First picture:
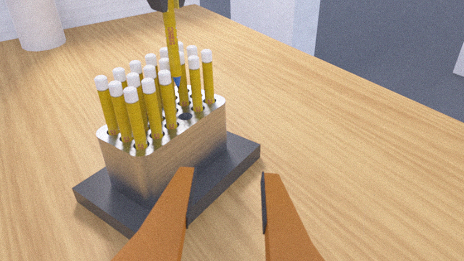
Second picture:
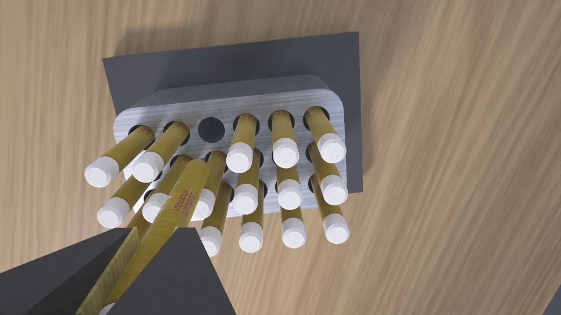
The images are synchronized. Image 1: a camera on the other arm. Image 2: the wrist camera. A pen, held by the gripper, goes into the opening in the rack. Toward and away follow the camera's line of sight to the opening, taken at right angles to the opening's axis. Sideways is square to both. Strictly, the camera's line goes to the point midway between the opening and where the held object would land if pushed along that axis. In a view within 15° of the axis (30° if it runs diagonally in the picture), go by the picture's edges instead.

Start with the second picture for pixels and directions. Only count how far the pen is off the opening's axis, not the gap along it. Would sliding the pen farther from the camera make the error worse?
Yes

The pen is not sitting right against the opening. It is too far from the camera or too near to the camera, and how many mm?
Too far from the camera, by 4.5 mm.

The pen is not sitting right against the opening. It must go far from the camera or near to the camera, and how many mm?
Near to the camera, by 4.5 mm.

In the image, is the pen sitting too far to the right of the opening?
Yes

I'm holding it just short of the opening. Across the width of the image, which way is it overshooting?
To the right.

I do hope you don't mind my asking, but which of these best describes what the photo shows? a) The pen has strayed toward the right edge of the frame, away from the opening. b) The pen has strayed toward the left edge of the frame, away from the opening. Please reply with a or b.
a
